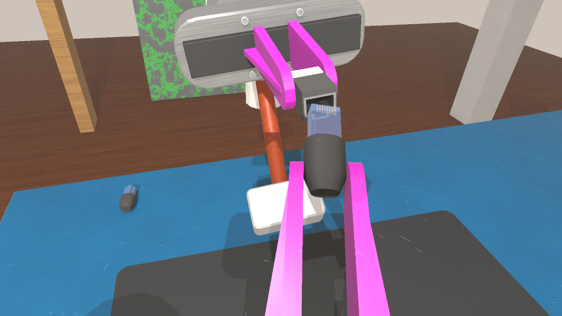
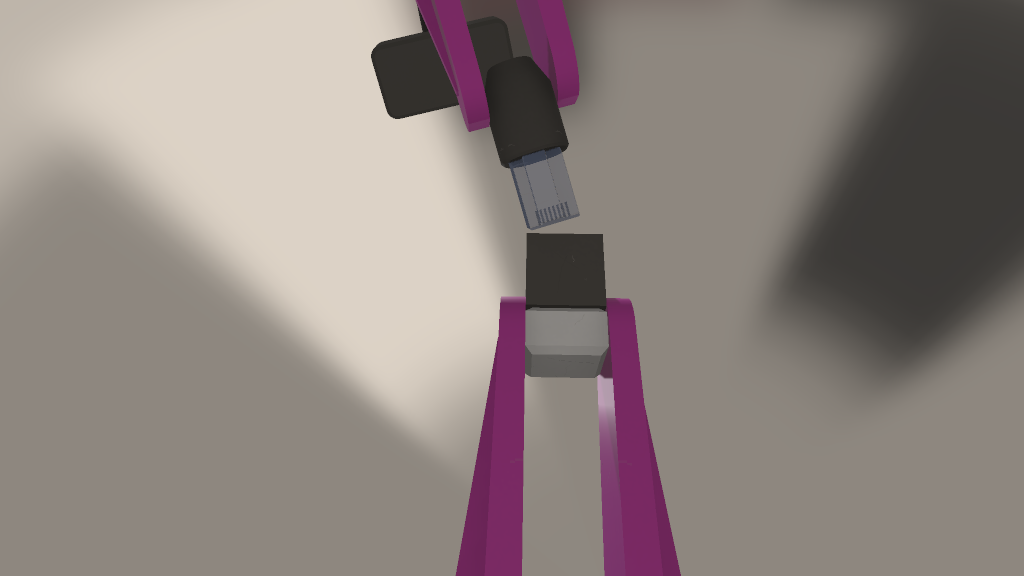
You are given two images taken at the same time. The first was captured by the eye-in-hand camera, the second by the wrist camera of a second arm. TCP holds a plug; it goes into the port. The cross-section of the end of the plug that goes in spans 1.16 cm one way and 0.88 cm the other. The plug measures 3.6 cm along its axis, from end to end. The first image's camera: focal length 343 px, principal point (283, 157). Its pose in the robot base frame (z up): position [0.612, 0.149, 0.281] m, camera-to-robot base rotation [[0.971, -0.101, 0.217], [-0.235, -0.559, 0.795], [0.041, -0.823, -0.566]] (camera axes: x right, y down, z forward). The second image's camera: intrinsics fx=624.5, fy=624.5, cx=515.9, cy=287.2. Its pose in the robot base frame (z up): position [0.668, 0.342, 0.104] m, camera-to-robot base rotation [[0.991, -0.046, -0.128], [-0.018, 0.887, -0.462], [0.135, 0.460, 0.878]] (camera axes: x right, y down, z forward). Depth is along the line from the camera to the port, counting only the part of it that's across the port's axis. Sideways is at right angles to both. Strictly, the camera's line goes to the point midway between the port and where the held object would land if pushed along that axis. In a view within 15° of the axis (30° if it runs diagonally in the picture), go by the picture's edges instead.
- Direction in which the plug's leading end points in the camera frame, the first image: [0.04, -0.88, 0.47]
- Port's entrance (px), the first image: (320, 104)
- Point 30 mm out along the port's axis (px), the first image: (347, 140)
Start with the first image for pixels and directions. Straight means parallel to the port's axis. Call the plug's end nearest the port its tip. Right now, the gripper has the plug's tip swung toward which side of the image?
Right
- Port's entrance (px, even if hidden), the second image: (562, 252)
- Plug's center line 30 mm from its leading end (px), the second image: (516, 92)
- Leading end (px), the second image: (554, 222)
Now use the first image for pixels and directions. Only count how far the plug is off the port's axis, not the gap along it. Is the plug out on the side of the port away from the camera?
No
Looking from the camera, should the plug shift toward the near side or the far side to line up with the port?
Far side
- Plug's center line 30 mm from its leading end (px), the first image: (324, 178)
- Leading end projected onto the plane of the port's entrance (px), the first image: (316, 100)
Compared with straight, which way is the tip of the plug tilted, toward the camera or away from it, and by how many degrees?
Toward the camera, 15°
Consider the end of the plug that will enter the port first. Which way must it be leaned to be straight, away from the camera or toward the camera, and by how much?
Away from the camera, 15°
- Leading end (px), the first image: (323, 109)
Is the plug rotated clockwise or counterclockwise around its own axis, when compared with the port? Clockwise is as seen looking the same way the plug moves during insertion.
Clockwise
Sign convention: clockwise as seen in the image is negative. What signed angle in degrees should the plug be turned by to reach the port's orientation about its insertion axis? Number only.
12
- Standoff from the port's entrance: 9.3 mm
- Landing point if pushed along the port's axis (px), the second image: (554, 258)
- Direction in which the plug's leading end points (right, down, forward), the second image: [0.28, 0.96, -0.02]
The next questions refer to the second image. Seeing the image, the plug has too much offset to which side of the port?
The left
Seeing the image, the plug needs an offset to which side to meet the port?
The right
